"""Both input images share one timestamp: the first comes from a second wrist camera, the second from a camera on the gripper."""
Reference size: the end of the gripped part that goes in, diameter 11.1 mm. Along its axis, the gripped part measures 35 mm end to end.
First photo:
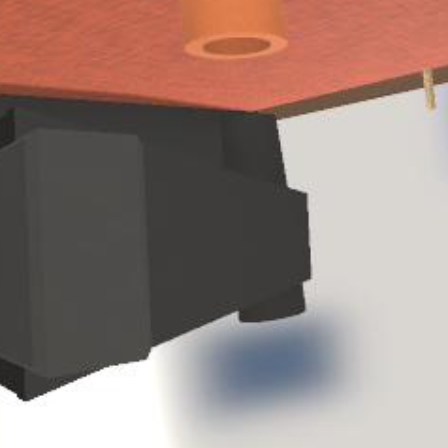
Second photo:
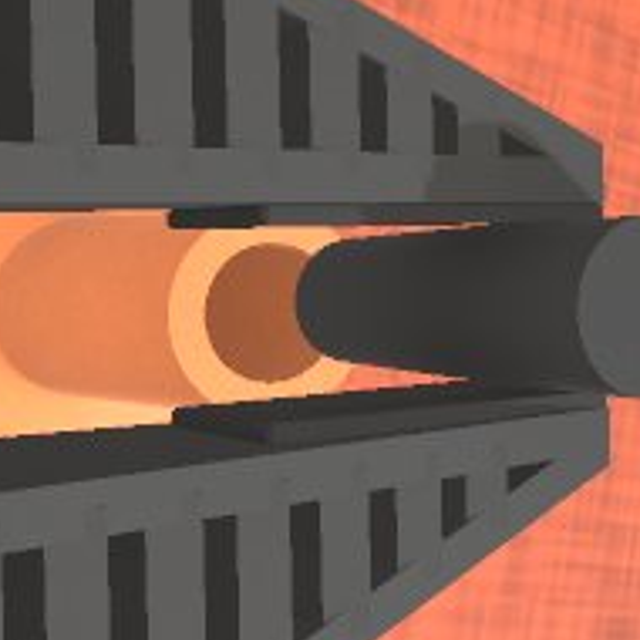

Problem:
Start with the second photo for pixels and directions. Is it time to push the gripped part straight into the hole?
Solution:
Not yet. Move the gripped part 1.2 mm toward the bottom of the picture and 0.5 mm away from the viewer. Then slide it straight in.
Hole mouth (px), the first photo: [237, 46]
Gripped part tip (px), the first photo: [247, 118]
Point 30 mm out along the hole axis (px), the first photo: [258, 214]
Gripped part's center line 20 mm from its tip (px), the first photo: [262, 231]
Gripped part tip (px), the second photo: [352, 300]
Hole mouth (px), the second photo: [273, 312]
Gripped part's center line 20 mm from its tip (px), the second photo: [508, 303]
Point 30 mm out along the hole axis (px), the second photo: [488, 319]
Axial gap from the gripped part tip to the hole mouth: 13.0 mm
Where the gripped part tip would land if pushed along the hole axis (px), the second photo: [267, 298]
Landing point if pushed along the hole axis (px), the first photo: [238, 44]
